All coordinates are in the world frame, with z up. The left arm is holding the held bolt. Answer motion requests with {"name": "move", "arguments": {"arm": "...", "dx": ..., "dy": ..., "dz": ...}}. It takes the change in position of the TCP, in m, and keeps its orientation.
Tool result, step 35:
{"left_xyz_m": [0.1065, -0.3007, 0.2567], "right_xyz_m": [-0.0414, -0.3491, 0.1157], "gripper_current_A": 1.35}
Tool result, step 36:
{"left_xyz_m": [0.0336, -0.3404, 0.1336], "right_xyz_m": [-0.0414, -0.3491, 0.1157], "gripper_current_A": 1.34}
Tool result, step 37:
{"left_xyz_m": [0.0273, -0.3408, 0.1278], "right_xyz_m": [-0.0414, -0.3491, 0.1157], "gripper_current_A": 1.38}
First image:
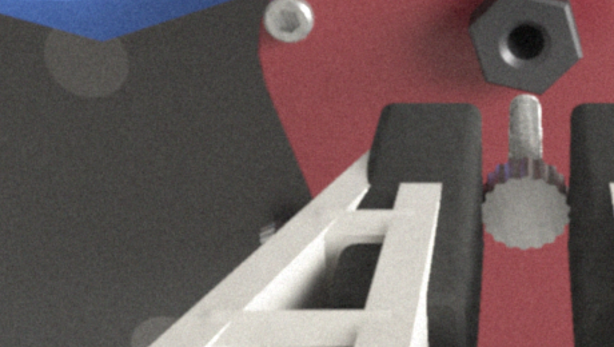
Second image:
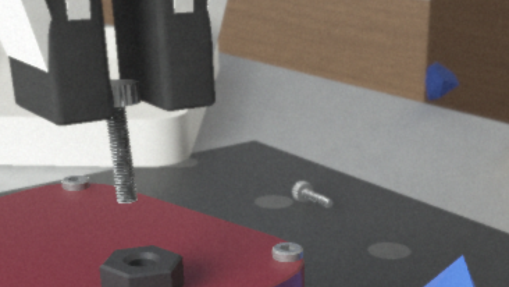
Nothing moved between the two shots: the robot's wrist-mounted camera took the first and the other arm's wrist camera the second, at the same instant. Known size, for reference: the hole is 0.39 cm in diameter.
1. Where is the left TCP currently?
[0.0273, -0.3408, 0.1278]
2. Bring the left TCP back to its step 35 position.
{"name": "move", "arguments": {"arm": "left", "dx": 0.0792, "dy": 0.0401, "dz": 0.1289}}
